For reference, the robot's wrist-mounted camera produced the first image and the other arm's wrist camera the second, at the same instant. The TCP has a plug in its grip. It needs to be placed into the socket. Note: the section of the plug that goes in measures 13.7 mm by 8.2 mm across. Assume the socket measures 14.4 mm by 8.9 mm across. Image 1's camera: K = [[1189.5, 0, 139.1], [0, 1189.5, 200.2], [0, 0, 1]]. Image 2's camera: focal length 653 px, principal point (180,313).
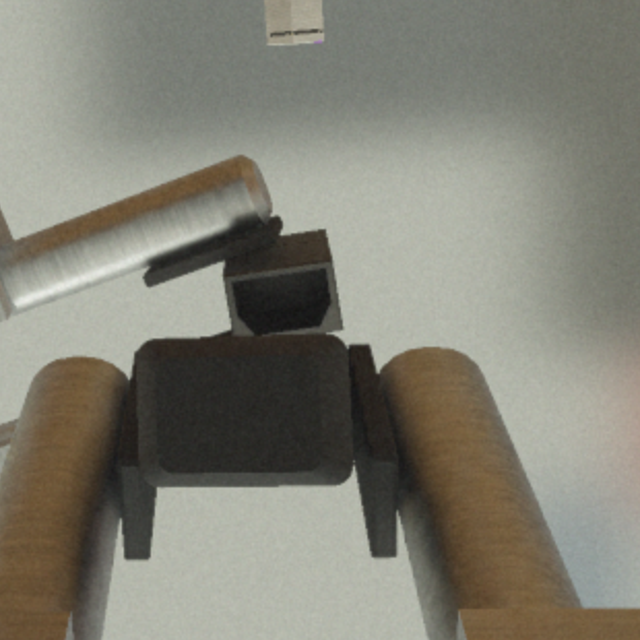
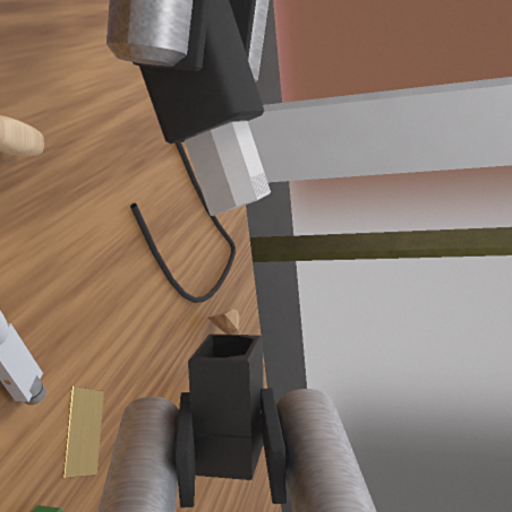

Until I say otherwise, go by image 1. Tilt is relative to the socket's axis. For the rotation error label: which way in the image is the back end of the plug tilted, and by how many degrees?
Left, 3°
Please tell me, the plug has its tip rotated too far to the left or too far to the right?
Too far to the right.
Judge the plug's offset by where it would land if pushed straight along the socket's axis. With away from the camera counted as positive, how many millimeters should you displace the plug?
-4.7 mm
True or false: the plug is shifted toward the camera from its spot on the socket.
False
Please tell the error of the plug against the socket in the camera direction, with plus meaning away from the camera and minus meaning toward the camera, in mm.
+4.7 mm
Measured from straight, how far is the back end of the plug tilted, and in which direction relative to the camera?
17°, toward the camera
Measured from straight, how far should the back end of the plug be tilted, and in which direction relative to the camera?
17°, away from the camera
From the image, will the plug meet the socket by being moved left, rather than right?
No
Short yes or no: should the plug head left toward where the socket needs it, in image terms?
No
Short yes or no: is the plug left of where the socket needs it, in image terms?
Yes
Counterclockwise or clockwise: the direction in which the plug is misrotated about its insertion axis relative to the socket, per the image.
clockwise
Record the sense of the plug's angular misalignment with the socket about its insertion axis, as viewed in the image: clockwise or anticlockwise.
clockwise
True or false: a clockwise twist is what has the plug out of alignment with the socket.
True
